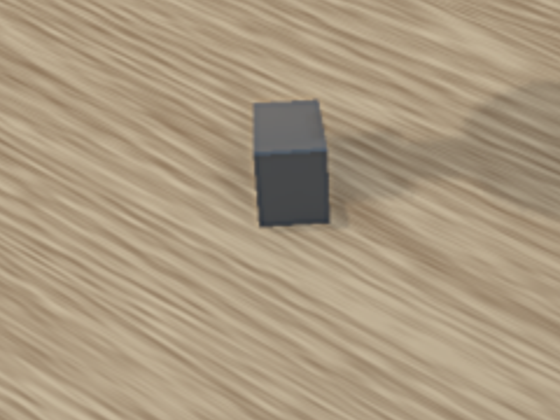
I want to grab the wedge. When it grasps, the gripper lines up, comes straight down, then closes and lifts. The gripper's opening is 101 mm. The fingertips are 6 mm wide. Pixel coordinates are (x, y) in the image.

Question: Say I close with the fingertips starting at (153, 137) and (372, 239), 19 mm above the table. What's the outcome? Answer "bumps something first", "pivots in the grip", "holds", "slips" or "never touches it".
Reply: slips
